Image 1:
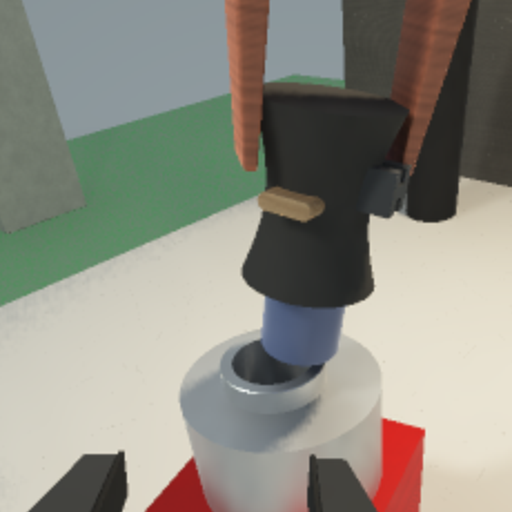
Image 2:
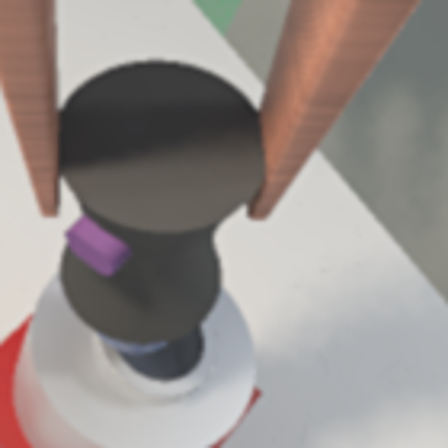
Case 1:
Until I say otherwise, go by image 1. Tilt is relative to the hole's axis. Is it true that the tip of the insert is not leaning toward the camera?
No
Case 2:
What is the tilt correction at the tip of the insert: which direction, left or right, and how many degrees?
Right, 11°
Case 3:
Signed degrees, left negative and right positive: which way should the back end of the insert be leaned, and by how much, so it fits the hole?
-11°
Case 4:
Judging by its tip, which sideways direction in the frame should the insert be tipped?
Right
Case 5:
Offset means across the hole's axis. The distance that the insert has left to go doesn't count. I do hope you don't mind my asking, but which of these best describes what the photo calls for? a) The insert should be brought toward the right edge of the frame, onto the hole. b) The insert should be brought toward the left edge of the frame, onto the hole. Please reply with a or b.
b
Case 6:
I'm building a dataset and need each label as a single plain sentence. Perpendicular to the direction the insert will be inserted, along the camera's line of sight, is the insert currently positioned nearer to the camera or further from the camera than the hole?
It is positioned nearer to the camera.
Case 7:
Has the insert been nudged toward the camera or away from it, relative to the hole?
Toward it
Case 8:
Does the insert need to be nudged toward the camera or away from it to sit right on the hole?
Away from it
